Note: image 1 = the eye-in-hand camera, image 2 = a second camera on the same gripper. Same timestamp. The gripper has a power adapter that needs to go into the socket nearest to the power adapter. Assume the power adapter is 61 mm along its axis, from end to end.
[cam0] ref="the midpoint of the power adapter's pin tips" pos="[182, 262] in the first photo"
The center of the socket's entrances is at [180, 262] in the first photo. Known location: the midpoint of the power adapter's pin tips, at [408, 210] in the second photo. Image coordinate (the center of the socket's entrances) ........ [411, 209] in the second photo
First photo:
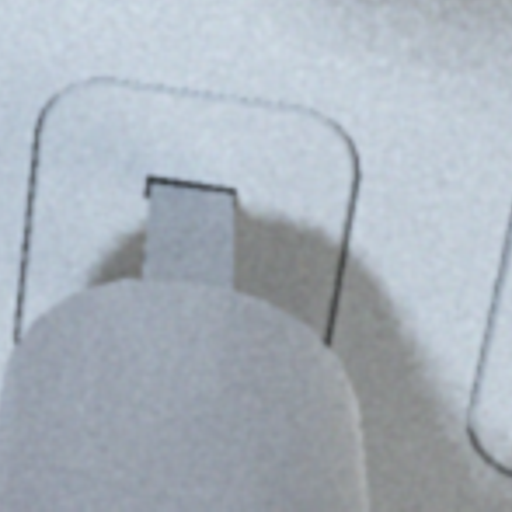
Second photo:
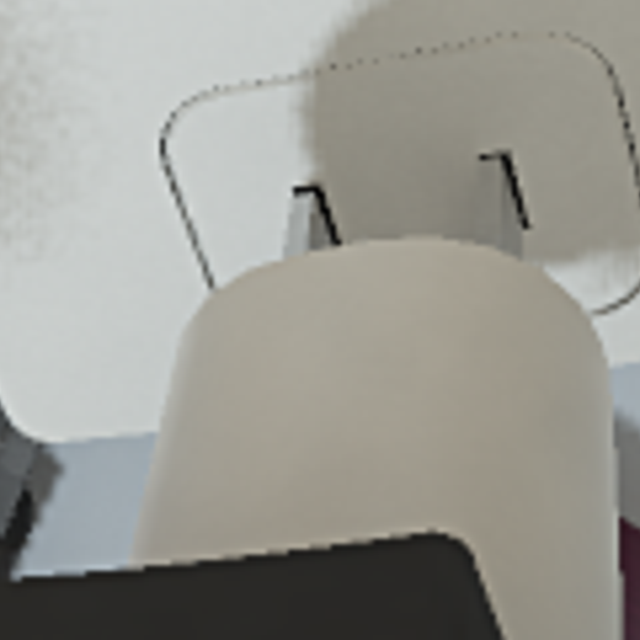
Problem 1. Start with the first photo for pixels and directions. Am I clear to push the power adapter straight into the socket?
Yes. It's lined up and straight, so guide it straight in.
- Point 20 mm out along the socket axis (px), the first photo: [171, 460]
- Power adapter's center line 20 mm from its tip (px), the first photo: [173, 460]
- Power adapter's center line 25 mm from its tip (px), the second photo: [385, 474]
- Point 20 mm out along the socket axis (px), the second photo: [394, 414]
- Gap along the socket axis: 0.2 mm
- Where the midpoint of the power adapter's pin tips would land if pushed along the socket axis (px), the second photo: [408, 208]
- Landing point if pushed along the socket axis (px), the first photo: [182, 260]

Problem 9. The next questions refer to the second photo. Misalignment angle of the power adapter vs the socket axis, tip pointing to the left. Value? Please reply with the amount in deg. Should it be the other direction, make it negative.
0
